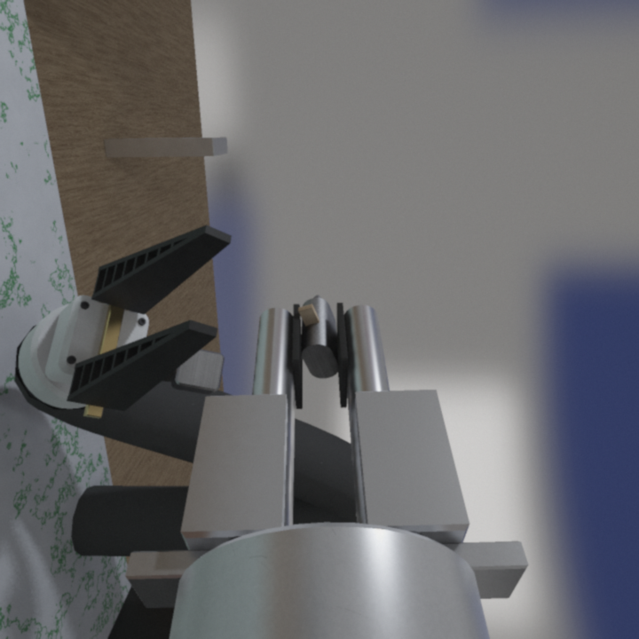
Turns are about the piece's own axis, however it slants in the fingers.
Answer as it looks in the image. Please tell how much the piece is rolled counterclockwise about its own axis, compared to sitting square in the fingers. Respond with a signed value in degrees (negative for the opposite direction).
17
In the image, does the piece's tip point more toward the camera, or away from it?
Away
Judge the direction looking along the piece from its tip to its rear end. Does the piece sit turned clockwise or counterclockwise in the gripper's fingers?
Clockwise
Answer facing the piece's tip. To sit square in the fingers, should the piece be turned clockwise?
No
